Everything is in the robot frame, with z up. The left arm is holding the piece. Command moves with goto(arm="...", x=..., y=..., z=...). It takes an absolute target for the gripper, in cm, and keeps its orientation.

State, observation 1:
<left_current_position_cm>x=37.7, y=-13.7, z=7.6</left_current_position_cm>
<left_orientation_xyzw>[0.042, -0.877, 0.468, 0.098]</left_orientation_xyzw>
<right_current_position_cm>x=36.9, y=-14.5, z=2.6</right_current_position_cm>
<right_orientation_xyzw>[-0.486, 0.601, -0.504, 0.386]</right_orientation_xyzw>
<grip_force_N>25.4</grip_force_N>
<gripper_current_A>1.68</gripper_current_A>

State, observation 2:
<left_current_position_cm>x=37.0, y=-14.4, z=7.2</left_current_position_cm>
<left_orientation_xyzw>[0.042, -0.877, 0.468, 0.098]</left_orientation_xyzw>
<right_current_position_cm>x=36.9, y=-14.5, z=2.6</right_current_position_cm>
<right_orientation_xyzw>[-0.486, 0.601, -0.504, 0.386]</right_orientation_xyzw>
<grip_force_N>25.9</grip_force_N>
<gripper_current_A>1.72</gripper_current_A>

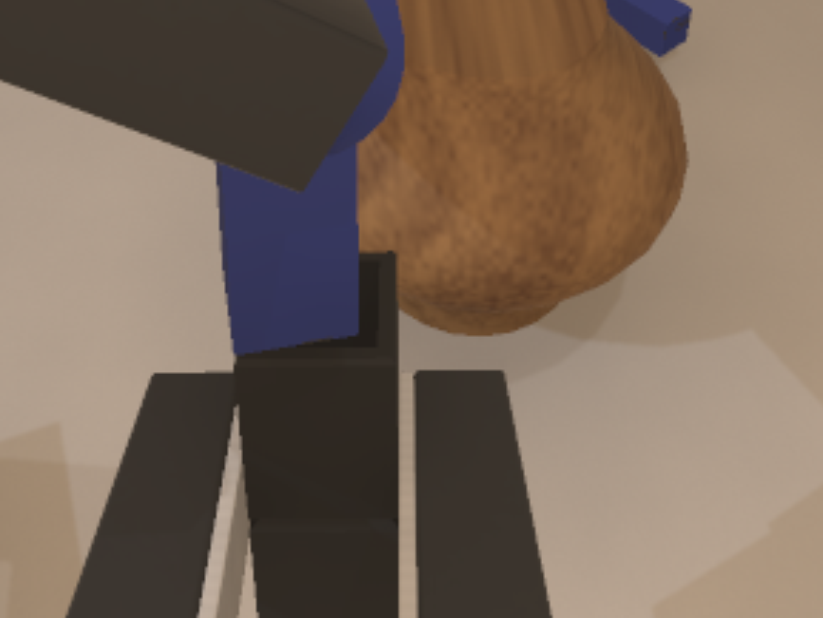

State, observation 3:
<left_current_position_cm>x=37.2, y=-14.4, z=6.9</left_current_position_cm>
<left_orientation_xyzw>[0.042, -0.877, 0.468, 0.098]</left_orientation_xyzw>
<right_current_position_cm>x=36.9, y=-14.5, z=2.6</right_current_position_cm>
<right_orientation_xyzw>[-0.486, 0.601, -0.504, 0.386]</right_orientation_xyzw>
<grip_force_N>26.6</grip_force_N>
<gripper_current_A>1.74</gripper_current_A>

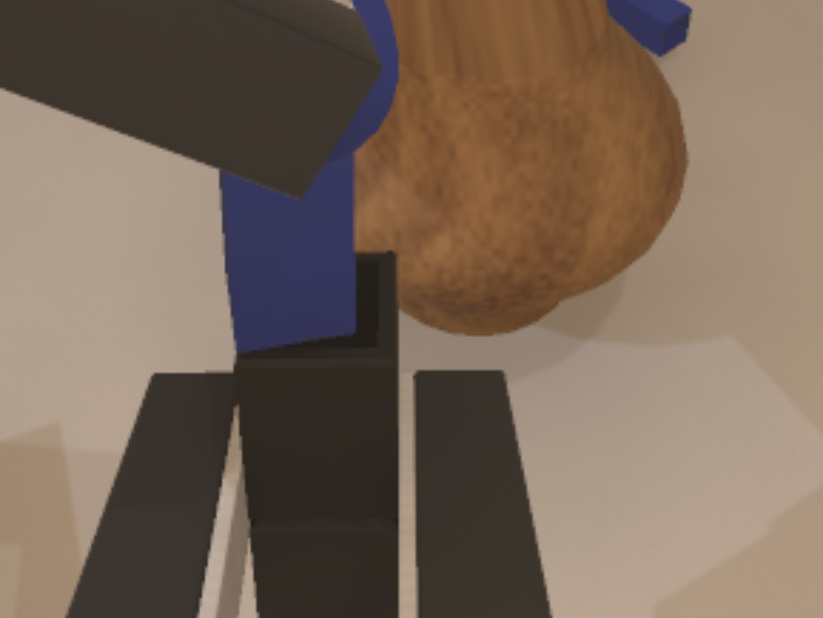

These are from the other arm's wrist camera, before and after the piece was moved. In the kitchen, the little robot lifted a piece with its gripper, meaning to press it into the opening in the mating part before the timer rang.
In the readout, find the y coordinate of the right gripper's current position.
-14.5 cm
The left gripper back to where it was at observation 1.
goto(arm="left", x=37.7, y=-13.7, z=7.6)
